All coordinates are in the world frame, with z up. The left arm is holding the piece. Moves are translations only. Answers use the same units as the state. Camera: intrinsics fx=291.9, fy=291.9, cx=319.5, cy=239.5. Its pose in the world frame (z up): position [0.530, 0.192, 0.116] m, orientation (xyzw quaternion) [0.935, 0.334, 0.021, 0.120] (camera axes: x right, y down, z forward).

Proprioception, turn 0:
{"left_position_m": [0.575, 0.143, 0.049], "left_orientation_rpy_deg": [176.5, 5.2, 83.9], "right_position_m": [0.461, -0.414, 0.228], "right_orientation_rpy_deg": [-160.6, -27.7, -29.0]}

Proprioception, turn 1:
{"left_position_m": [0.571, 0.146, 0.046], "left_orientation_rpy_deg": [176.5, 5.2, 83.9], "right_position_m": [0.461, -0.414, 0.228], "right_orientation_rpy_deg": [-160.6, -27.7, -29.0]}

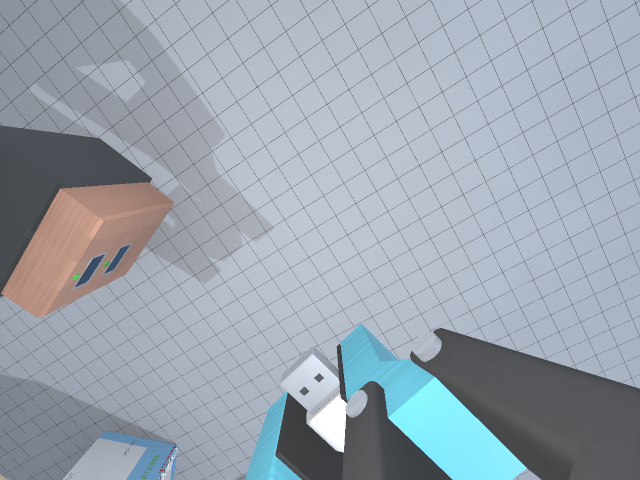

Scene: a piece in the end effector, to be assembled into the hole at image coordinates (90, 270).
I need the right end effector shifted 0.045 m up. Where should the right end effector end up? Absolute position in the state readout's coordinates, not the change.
[0.461, -0.414, 0.273]
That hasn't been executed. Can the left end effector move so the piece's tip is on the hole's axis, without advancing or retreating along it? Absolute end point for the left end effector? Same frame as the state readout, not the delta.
[0.571, 0.117, 0.026]
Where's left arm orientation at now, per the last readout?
[176.5, 5.2, 83.9]
